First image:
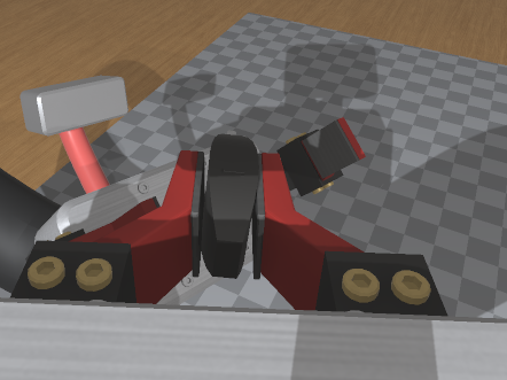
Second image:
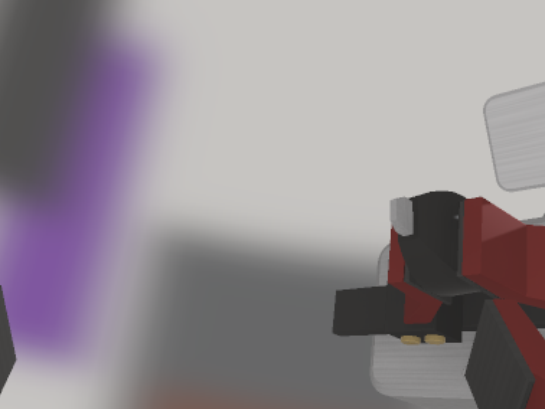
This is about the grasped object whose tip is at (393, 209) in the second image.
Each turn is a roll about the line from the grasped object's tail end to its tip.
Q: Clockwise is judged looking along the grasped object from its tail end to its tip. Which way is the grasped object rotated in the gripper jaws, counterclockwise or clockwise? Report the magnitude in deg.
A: clockwise, 4.9°
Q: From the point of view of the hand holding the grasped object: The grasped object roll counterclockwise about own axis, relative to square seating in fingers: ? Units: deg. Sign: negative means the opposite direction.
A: -4.9
